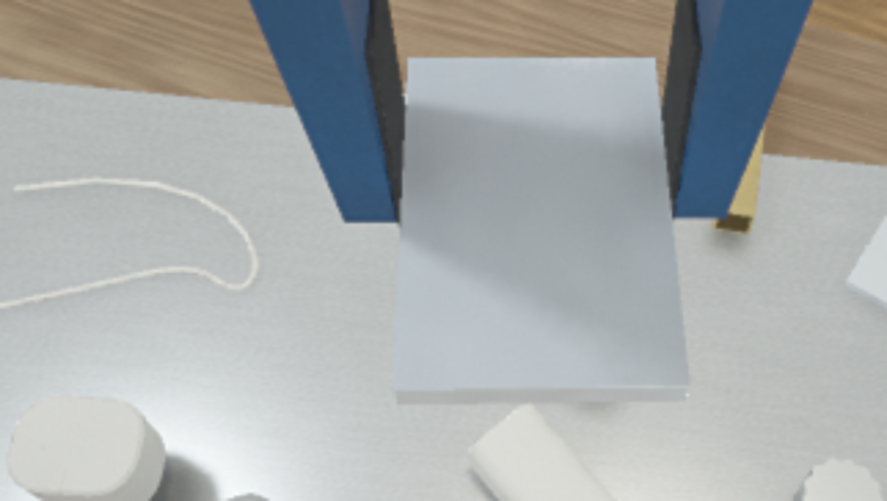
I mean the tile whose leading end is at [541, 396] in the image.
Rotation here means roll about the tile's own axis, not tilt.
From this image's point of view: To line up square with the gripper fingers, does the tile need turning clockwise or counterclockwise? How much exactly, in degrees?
Counterclockwise, 2 deg

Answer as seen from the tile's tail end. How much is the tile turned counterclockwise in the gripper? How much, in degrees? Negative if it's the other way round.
+2
